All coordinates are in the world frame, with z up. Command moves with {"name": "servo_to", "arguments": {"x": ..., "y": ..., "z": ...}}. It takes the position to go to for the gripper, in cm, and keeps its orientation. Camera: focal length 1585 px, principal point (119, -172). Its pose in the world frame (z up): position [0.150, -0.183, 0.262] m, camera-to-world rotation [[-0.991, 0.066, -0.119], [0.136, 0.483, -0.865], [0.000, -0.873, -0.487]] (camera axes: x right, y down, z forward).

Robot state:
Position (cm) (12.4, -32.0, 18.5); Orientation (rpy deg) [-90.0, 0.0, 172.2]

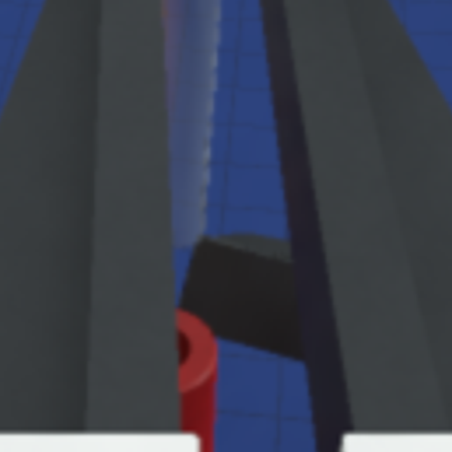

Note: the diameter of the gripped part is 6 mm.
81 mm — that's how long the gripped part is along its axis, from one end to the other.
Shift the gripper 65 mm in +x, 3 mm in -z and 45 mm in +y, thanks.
{"name": "servo_to", "arguments": {"x": 18.9, "y": -27.5, "z": 18.2}}
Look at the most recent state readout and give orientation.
[-90.0, 0.0, 172.2]
